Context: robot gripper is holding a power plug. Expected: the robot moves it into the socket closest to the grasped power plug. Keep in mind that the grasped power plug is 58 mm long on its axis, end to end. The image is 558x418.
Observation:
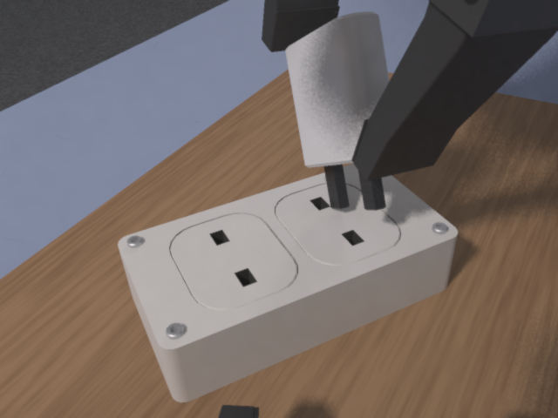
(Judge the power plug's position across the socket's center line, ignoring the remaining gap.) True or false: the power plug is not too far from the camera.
True

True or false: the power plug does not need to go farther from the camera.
False

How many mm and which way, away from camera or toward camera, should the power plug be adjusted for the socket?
4 mm away from the camera.

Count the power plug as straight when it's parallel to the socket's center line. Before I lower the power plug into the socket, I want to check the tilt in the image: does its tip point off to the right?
Yes

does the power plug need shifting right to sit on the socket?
no

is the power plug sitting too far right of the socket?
yes

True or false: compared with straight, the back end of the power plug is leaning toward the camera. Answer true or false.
false

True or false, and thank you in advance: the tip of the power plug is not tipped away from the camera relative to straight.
True
